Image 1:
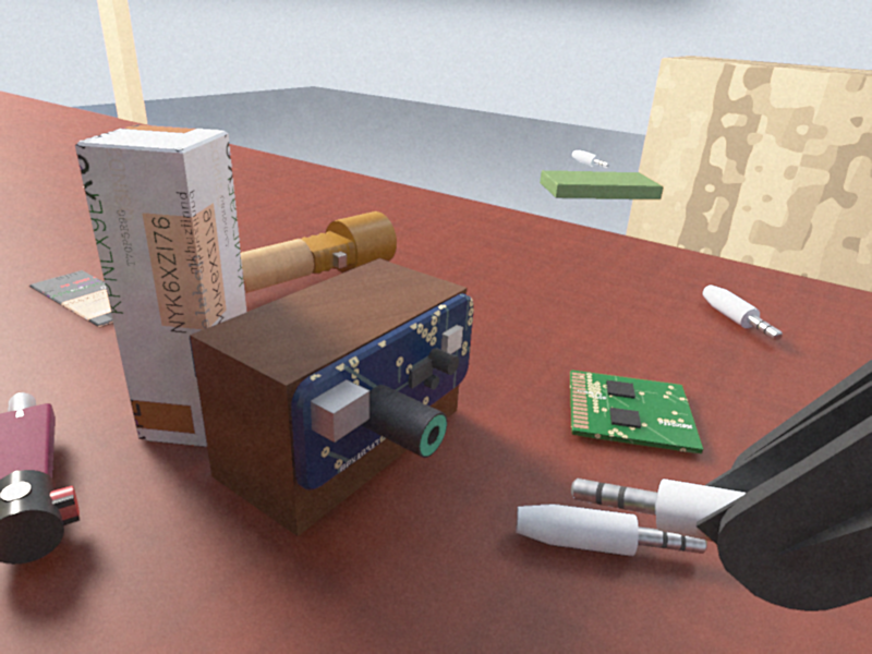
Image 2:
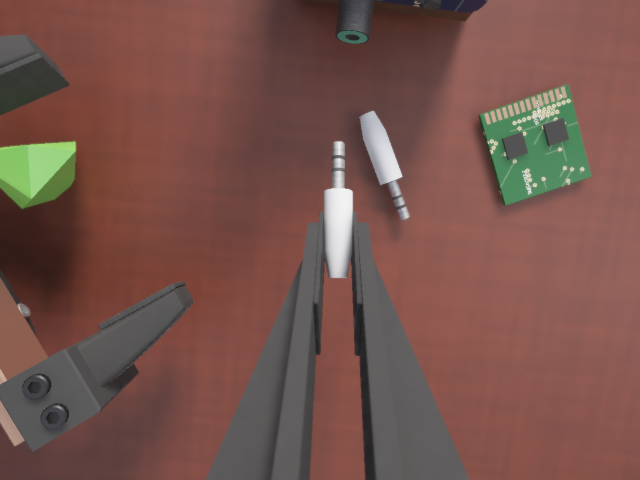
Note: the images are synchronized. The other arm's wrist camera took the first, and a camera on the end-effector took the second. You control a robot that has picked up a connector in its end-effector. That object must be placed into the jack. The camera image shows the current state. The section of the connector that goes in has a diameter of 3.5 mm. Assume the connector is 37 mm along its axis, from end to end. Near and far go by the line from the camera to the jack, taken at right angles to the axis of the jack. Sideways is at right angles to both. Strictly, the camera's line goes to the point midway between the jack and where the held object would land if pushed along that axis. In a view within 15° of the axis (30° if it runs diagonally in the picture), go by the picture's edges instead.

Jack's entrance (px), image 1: (433, 435)
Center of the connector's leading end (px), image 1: (573, 488)
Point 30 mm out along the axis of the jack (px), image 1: (576, 505)
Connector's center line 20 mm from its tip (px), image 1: (703, 512)
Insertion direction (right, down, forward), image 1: [-0.81, -0.31, 0.51]
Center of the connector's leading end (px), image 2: (338, 142)
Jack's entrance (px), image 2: (352, 37)
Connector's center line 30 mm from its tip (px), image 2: (337, 250)
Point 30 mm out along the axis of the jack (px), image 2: (338, 147)
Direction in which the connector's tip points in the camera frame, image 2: [0.01, -0.99, 0.12]
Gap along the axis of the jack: 29.1 mm
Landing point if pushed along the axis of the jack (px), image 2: (352, 31)
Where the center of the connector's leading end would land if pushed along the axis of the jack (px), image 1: (433, 421)

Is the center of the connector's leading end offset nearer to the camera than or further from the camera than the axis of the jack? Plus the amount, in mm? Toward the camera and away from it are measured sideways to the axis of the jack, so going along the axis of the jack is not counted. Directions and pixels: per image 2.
Nearer, 3.5 mm

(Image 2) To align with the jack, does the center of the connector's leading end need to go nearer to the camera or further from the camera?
Further

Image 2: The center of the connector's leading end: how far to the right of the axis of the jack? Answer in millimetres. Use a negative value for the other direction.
-0.2

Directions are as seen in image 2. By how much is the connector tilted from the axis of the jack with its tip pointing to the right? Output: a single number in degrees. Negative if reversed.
-7

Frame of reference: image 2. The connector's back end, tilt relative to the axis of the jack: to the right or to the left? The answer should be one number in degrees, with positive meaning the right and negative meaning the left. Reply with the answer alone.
+7

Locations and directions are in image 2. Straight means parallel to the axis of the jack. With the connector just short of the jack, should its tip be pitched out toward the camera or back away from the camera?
Out toward the camera
